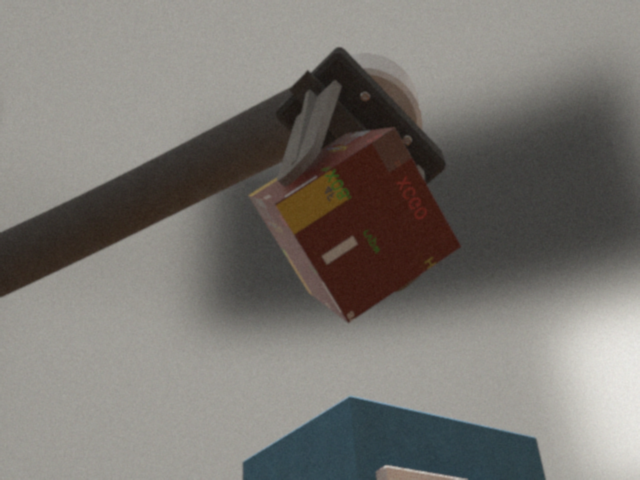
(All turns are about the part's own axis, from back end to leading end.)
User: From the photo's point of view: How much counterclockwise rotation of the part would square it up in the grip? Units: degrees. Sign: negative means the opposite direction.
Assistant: 15
